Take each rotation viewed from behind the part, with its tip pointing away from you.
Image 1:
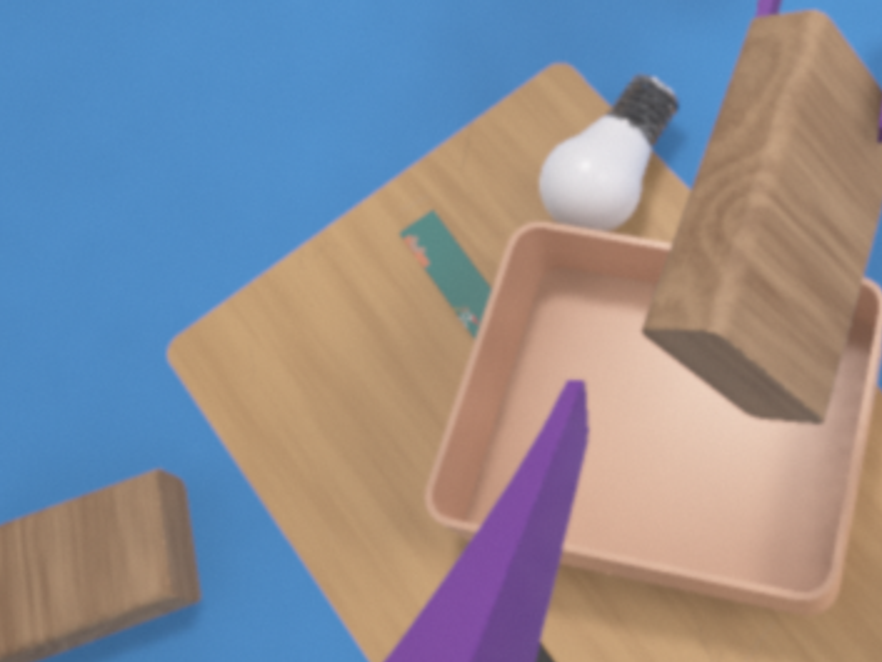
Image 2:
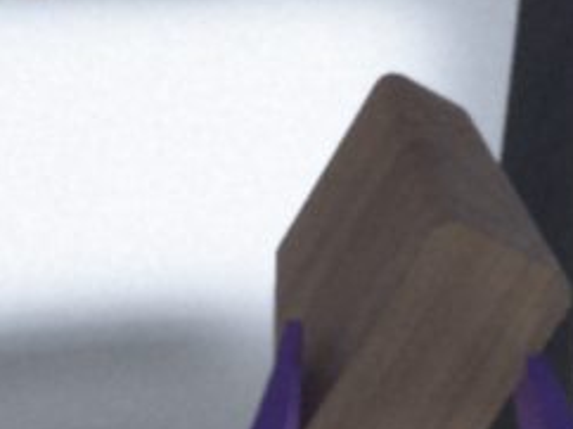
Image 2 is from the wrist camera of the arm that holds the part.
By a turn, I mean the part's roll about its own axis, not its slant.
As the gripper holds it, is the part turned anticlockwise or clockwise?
clockwise
